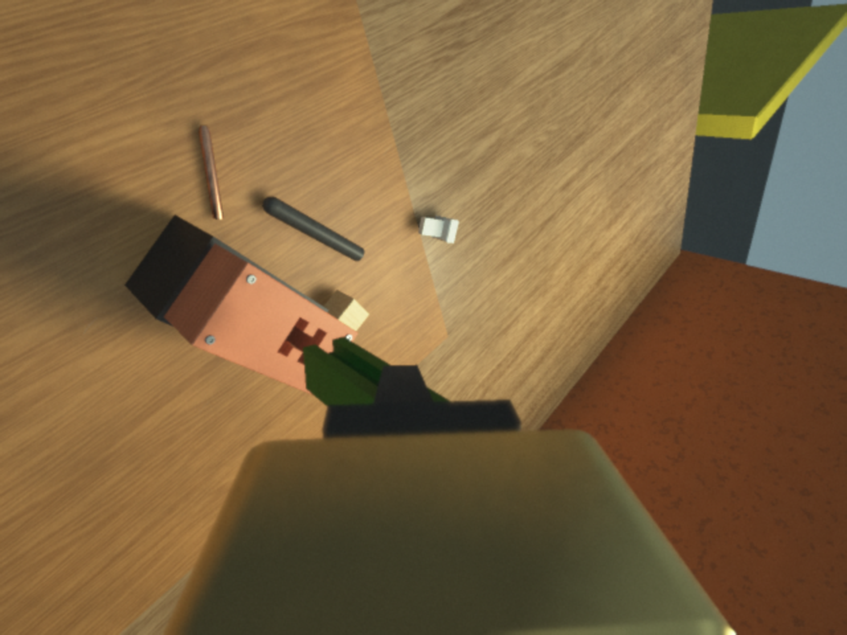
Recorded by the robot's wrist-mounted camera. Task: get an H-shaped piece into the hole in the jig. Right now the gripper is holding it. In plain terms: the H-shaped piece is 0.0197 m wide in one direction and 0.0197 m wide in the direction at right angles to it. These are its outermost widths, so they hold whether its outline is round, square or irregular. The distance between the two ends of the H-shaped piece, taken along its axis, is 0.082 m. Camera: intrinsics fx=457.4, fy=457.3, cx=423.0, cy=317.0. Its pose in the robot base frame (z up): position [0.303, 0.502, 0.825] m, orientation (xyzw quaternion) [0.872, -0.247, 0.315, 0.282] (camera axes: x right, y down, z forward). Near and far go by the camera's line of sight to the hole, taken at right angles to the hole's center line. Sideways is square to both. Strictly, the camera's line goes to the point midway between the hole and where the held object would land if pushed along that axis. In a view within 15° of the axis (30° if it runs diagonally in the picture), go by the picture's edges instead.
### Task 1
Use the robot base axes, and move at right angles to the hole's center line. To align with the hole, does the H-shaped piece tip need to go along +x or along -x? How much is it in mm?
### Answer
+x, 6 mm
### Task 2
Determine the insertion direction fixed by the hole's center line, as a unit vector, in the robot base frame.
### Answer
[0.00, 0.00, -1.00]
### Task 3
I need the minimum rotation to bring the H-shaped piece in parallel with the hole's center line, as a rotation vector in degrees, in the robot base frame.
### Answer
[4, 1, 0]
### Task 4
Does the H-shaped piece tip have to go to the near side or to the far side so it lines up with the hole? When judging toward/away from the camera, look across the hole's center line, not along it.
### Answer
Far side
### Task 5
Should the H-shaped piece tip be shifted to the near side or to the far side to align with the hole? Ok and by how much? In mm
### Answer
Far side, 16 mm
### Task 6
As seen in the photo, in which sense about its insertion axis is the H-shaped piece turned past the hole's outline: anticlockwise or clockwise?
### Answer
anticlockwise
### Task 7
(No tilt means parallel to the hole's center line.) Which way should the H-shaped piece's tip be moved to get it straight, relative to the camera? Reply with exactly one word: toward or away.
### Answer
toward
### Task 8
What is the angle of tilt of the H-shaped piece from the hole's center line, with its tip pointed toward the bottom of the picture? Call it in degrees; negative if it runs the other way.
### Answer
+0.3
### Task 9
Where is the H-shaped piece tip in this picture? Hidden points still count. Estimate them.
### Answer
(323, 361)
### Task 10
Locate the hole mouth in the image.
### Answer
(303, 342)
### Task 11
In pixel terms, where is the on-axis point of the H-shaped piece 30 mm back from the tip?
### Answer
(362, 388)
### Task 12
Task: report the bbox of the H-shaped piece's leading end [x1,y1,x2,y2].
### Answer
[304, 339, 342, 384]
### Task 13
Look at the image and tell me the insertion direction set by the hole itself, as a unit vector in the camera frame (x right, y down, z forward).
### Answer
[-0.69, -0.34, 0.64]
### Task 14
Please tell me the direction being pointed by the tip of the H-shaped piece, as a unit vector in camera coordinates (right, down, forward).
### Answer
[-0.65, -0.29, 0.70]
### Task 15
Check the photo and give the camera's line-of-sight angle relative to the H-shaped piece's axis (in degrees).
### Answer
37.9 degrees
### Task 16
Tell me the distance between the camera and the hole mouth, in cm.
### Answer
24.8 cm
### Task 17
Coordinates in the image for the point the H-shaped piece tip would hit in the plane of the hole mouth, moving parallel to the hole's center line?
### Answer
(280, 329)
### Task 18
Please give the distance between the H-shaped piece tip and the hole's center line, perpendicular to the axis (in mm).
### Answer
16 mm
